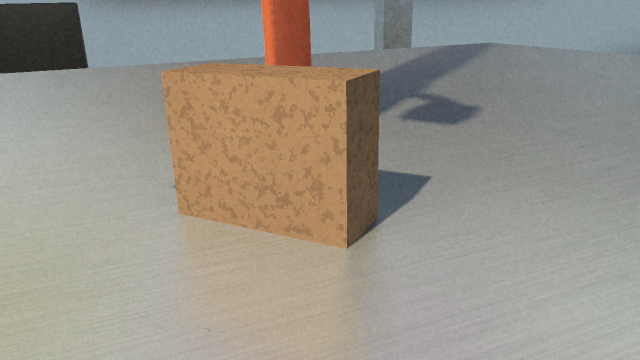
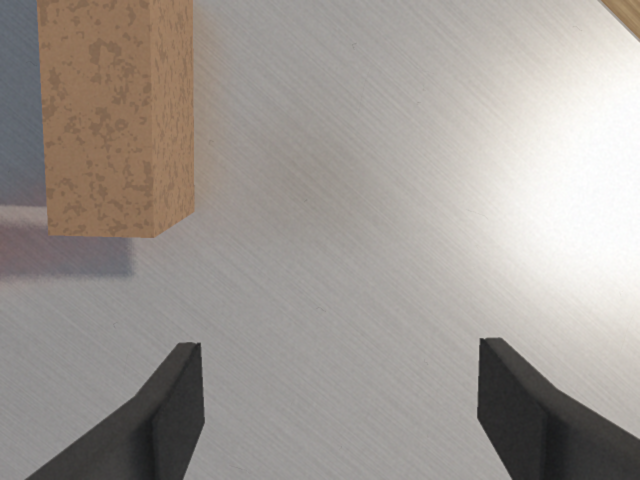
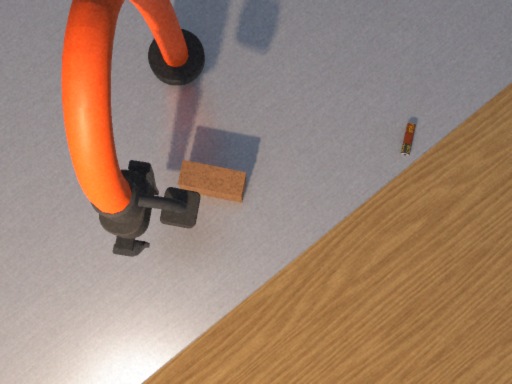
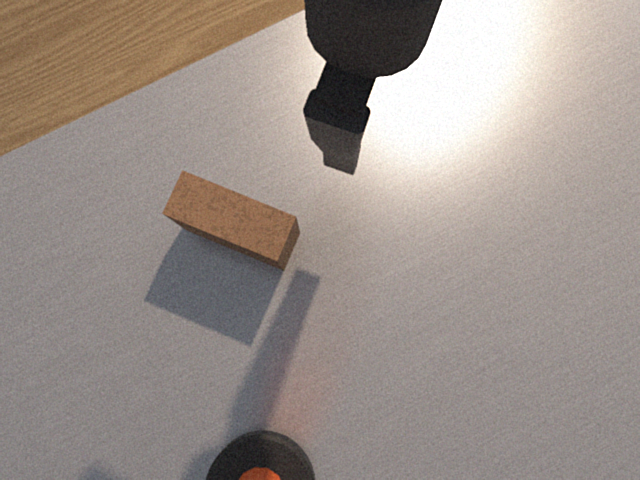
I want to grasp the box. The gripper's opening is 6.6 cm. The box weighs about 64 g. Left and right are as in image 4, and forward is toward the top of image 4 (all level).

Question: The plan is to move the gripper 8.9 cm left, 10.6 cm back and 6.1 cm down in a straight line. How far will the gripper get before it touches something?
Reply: All the way
